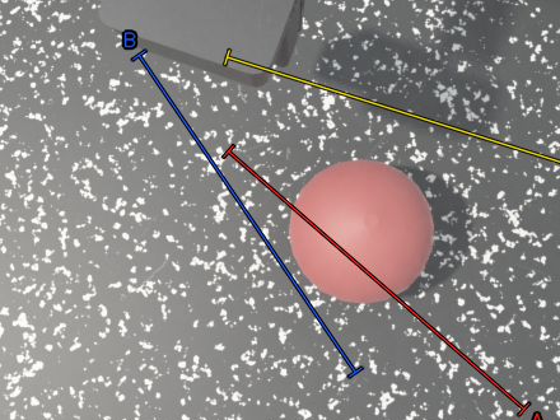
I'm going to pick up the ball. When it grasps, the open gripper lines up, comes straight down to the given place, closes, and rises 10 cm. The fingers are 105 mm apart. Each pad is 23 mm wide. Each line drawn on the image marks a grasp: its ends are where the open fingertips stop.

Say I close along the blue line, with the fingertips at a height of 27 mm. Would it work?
No.
